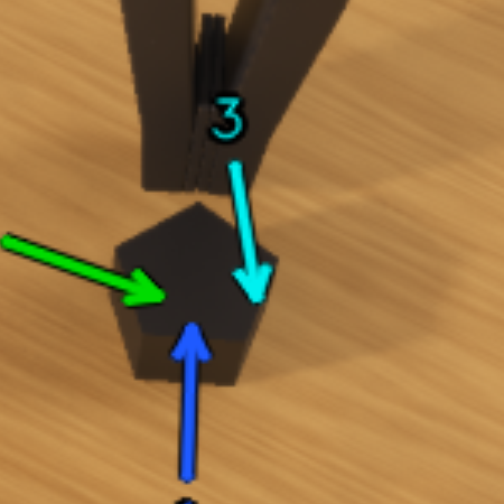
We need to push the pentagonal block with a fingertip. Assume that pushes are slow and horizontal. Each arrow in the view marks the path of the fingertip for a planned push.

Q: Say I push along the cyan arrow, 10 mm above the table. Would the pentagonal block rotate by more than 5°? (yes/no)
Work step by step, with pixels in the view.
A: The push goes from (234, 165) to (256, 297).
In the view, it goes mostly down.
The center of mass is at (191, 299).
The push's line passes right of the center of mass.
Pushing down, right of the center of mass, turns it clockwise.
Answer: yes
